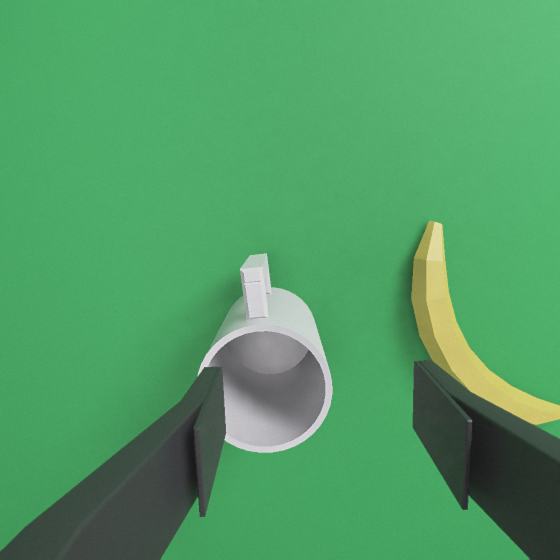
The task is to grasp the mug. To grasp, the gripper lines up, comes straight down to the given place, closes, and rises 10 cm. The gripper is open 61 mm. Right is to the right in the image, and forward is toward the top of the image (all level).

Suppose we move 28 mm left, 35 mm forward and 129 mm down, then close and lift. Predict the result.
It's held firmly, and lifts cleanly.

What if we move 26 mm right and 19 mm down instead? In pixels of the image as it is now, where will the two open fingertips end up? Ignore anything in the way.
(300, 377) and (466, 372)

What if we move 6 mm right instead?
(243, 400) and (432, 394)

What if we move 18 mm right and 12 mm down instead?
(280, 384) and (453, 379)

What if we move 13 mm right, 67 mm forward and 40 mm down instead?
(266, 194) and (421, 189)
